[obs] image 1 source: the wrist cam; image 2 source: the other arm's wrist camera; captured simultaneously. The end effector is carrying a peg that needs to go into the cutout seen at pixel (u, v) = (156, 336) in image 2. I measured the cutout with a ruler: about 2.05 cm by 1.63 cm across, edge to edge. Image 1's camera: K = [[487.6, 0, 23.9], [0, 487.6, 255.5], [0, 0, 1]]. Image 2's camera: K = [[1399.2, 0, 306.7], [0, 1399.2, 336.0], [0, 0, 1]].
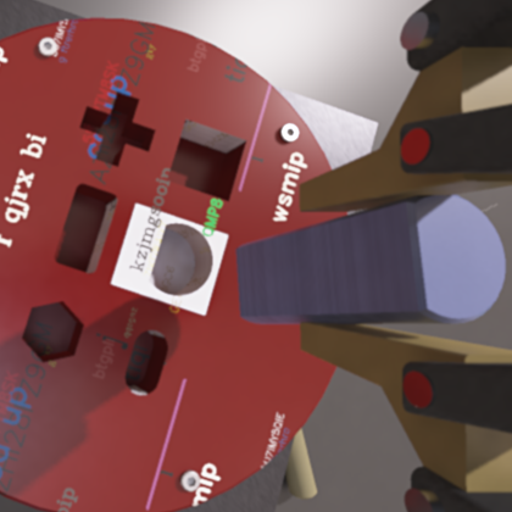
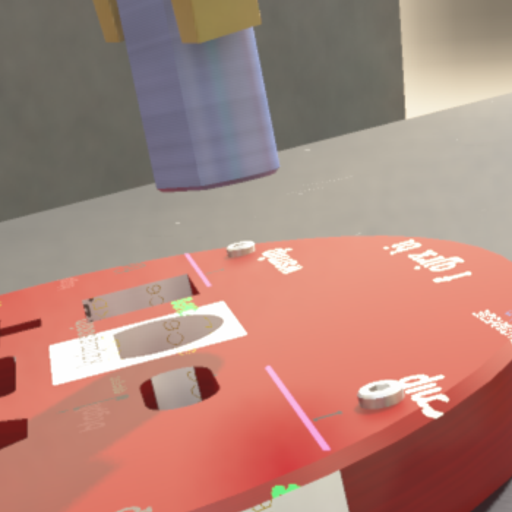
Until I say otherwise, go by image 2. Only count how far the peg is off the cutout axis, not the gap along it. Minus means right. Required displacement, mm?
13.2 mm
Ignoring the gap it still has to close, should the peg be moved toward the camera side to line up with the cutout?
No
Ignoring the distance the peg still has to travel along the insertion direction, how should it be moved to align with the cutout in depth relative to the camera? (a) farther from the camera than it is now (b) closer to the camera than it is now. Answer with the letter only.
a
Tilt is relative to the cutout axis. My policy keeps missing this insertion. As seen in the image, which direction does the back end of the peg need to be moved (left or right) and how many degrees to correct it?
Left, 2 degrees
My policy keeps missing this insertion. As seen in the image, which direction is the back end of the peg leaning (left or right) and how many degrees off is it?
Right, 2 degrees
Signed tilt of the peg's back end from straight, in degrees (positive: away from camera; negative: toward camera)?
+5°
